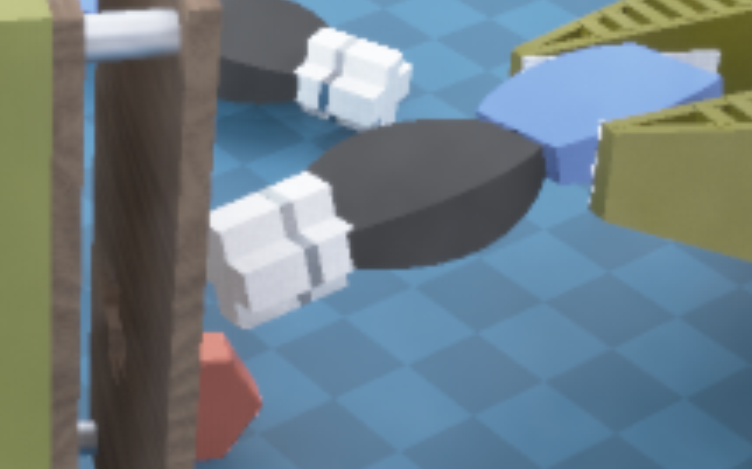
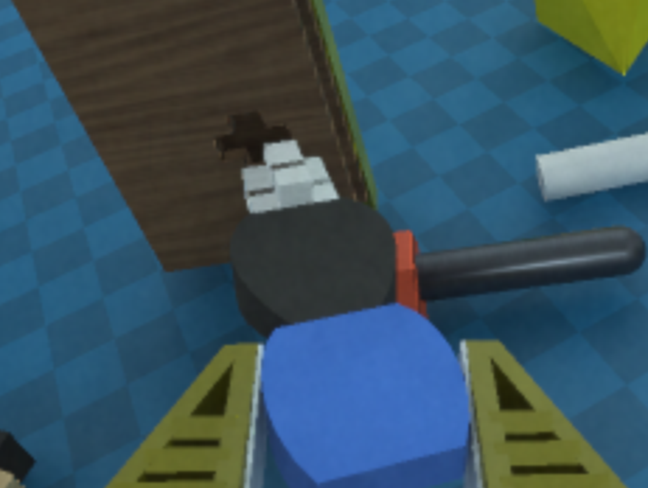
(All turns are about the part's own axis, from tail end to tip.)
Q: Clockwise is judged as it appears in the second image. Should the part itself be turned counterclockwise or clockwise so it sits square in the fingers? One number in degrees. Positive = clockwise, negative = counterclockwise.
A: +1.5
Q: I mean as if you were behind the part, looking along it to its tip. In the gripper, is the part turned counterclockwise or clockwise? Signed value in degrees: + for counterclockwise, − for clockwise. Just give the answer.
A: +1.5
